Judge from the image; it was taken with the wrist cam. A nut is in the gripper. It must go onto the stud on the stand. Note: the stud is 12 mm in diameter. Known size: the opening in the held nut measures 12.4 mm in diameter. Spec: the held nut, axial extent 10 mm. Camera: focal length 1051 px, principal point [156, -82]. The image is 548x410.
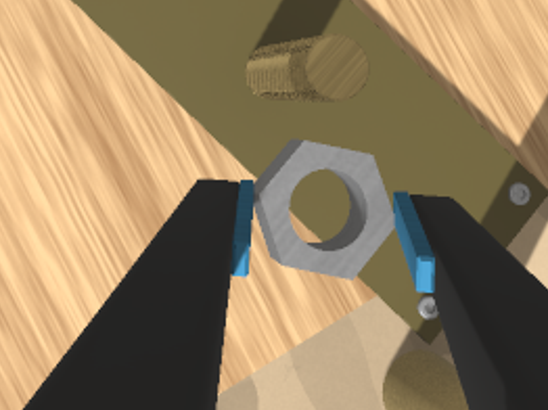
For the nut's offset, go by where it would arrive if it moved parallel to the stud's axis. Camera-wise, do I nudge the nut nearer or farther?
farther
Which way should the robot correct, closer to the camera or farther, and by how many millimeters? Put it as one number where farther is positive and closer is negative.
+3.9 mm
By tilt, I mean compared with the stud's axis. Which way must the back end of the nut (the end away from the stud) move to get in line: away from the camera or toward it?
Away from the camera
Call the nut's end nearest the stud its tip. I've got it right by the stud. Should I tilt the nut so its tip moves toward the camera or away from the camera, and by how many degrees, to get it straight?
Tip toward the camera, 3°
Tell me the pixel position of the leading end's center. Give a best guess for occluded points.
[313, 203]
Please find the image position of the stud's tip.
[338, 67]
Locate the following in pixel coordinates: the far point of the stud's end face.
[369, 71]
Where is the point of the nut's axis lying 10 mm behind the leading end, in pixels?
[328, 209]
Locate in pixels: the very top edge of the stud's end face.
[341, 34]
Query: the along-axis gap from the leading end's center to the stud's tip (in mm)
5.5 mm
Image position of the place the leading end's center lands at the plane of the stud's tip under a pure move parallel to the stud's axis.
[303, 200]
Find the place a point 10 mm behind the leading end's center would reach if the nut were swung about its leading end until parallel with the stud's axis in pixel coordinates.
[331, 210]
